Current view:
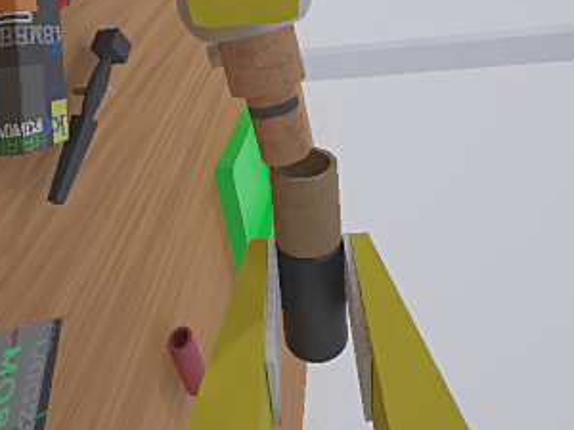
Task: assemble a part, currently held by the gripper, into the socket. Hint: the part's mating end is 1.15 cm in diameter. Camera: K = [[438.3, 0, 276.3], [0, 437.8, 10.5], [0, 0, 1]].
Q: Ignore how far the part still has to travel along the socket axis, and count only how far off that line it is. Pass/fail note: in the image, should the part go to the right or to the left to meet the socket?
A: To the right
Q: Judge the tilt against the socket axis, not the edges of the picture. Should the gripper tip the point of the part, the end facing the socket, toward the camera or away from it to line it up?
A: Away from it
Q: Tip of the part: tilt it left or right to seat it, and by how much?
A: Left by 9°
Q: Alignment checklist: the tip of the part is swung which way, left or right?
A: right
